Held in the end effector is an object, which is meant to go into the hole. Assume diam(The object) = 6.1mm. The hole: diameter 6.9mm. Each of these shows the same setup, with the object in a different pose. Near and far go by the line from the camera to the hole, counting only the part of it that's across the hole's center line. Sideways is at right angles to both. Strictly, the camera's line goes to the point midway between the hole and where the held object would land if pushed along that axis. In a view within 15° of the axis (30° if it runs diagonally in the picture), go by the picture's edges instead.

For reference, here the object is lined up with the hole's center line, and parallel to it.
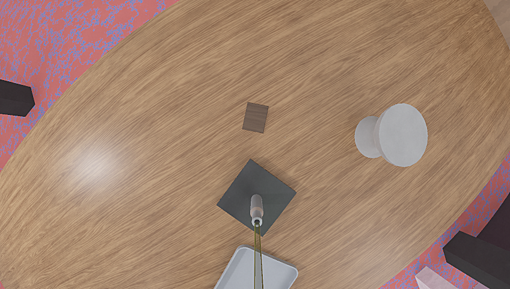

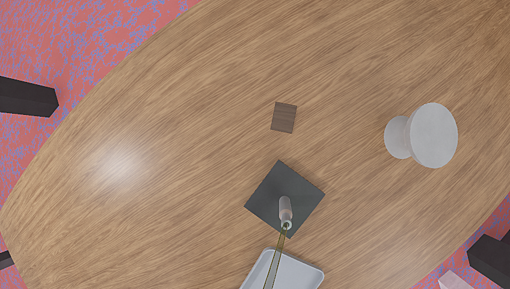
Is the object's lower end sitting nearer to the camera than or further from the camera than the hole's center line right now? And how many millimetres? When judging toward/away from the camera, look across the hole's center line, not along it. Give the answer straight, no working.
Nearer, 1 mm
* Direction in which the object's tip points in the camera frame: [0.20, 0.00, 0.98]

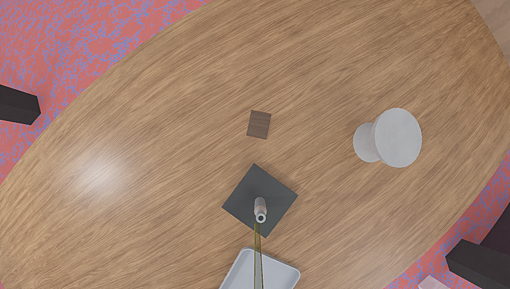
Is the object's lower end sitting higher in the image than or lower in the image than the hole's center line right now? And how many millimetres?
Lower, 1 mm
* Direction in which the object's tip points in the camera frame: [0.00, 0.00, 1.00]

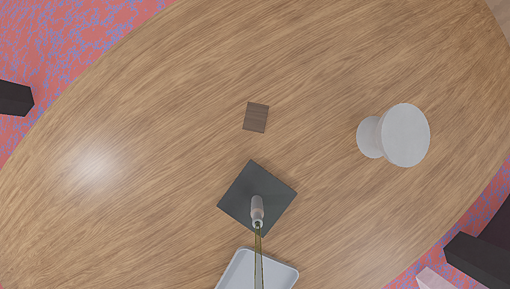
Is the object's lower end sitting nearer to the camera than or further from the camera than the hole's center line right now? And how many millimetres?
0 mm
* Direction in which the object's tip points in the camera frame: [0.00, 0.00, 1.00]

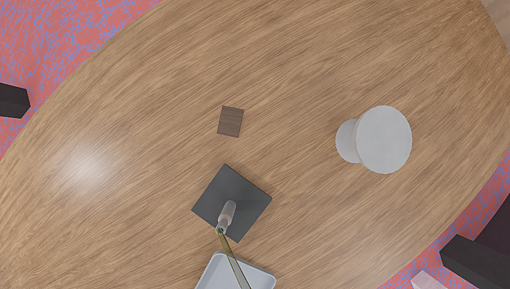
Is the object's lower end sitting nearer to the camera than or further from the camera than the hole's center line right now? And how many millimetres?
Nearer, 1 mm
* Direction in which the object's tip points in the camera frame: [-0.27, 0.03, 0.96]

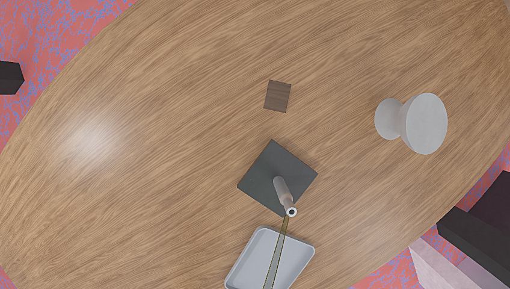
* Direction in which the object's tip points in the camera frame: [0.21, -0.07, 0.97]

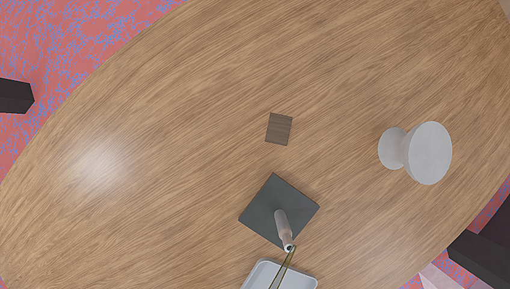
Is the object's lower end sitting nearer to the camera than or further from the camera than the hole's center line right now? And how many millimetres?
0 mm
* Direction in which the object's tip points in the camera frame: [0.27, 0.17, 0.95]

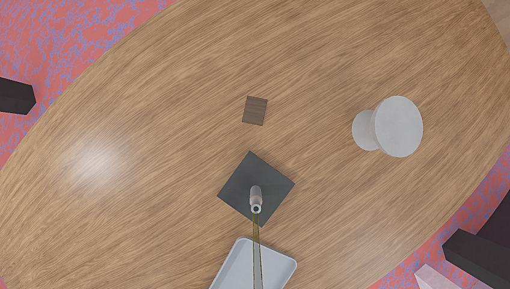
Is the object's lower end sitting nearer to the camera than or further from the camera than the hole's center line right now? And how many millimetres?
Further, 1 mm
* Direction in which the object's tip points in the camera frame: [-0.01, -0.08, 1.00]
